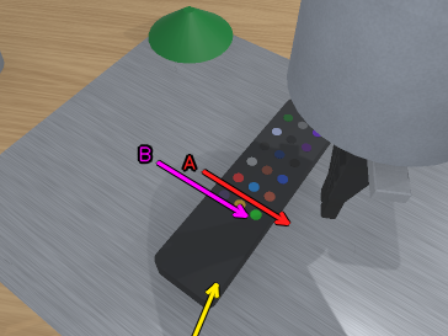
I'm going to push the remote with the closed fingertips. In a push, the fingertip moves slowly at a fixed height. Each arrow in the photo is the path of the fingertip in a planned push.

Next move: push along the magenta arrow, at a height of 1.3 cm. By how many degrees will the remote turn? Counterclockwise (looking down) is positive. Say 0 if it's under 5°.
22

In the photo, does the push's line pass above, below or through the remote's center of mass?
Below it

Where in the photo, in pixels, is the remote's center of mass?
(256, 189)
